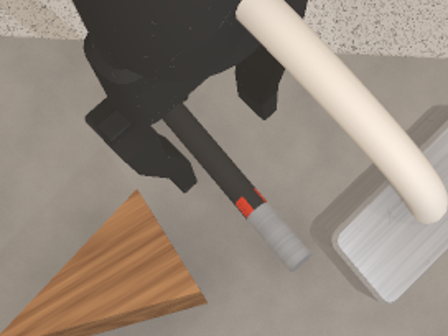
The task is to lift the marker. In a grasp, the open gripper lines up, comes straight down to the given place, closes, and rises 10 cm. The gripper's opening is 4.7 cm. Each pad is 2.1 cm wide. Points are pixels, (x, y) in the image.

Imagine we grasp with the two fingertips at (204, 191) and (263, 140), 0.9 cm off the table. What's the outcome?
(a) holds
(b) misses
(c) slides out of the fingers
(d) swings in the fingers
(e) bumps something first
a
